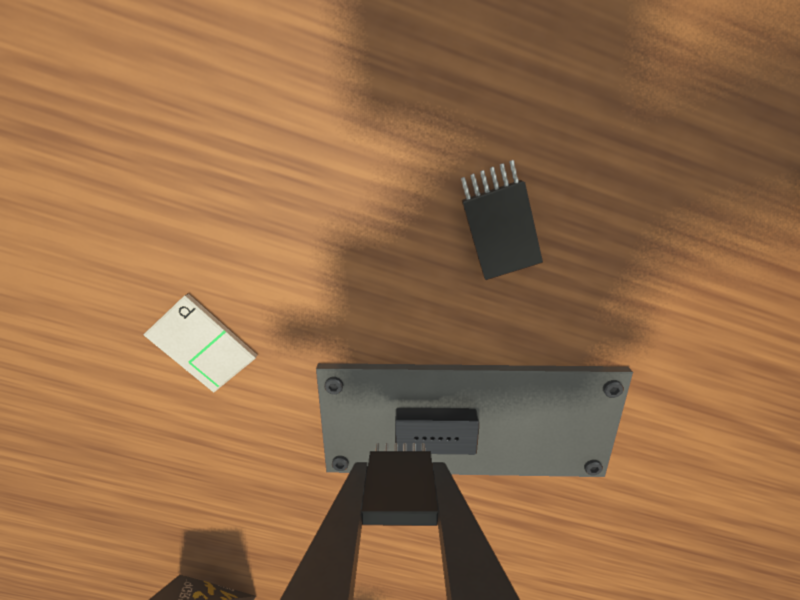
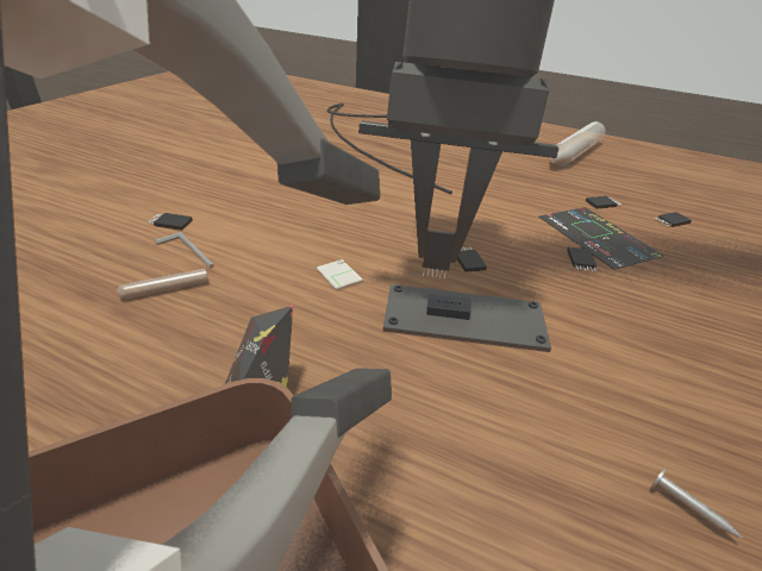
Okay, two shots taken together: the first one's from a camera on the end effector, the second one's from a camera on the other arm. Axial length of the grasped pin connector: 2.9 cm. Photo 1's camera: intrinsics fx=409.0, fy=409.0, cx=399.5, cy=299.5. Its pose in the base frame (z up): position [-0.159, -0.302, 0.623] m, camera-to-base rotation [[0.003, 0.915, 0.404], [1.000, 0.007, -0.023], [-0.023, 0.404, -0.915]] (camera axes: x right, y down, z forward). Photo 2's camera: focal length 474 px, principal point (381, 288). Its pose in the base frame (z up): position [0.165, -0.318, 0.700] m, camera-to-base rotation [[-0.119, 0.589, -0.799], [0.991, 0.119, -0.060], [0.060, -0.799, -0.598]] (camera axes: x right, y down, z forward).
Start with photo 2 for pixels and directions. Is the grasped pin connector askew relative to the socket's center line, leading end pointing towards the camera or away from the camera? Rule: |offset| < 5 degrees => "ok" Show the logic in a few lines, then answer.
Leading end at (434, 276)
20 mm back along its center line: (439, 246)
If it were straight, that would be at (438, 249)
The difference has a component of 3.5 px away from the camera
At about 0.88 px/mm, that's 3.5 / 0.88 = 4.0 mm
Its tail end leans asin(4.0 / 20) = 12° that way, so its leading end points towards the camera
So: towards

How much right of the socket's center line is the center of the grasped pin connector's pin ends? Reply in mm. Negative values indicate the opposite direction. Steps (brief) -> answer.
Leading end at (434, 276), socket at (449, 302)
Gap along the axis ≈ 11.6 mm
Pushed straight in, it lands at (431, 291)
Its miss has a component of 19.1 px left
Scale that way ≈ 1.63 px/mm
Offset = 19.1 / 1.63 = 11.7 mm
So: -11.7

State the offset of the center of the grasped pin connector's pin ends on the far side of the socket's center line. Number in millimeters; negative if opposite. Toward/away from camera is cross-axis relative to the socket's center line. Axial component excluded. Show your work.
Photo 2: leading end at (434, 276), socket at (449, 302)
Photo 1: leading end at (400, 444), socket at (436, 438)
Let g be the gap along the axis, d the offset away from photo 2's camera, and s the offset to the right in photo 2
s ≈ -11.8 mm
In photo 2 it looks 13.6 mm out along the axis: 0.8 g + 0.61 d + 0.02 s = 13.6
In photo 1 it looks 0.9 mm out along the axis: 0.68 g - 0.72 d + 0.13 s = 0.9
Solving: g = 11.6 mm, d = 7.5 mm
So: 7.5

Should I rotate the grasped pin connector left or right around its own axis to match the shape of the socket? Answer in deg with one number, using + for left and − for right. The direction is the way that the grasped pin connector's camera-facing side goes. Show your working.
Across its leading end, its midline runs from (423, 275) to (445, 278)
Matched to the socket, that would run from (423, 275) to (445, 278)
So it's rolled about 0°
So: 0

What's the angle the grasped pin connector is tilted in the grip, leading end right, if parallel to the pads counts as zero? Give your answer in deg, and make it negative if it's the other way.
0
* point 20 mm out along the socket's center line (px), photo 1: (441, 491)
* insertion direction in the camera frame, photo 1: [0.02, -0.40, 0.91]
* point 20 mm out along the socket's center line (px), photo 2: (454, 275)
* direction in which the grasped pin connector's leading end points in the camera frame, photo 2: [-0.10, 0.90, 0.43]
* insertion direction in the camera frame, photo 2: [-0.06, 0.80, 0.60]
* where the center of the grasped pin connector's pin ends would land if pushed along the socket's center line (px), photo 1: (401, 416)

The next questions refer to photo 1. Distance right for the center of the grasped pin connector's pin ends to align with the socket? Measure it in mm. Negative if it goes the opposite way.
10.8

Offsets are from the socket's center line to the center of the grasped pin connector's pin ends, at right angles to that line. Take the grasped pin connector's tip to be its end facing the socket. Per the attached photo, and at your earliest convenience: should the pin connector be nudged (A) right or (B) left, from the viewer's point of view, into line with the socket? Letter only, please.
A
